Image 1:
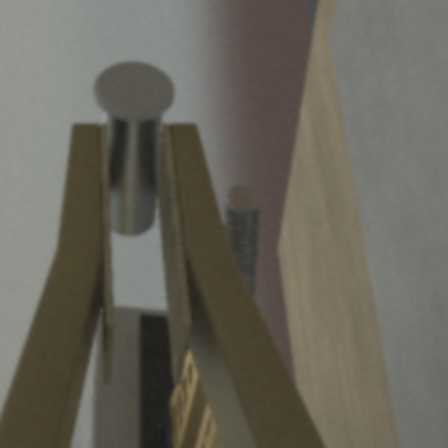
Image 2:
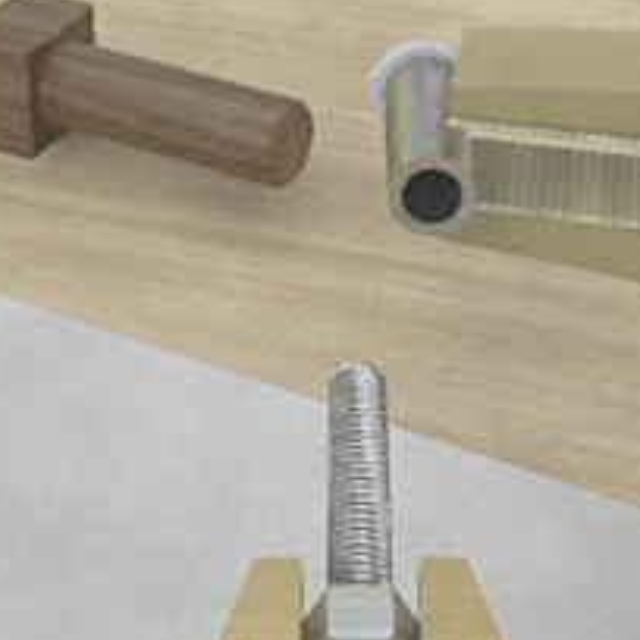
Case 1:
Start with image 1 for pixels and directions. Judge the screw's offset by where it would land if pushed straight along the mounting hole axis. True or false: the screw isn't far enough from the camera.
False
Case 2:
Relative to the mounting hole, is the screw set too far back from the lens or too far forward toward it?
Too far back from the lens, 9.9 mm.
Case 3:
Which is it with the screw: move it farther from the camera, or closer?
Move it closer to the camera, 9.9 mm.
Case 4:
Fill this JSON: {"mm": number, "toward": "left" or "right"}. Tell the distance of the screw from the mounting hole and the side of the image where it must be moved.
{"mm": 18.6, "toward": "left"}
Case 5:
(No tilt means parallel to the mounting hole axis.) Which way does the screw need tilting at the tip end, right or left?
Right
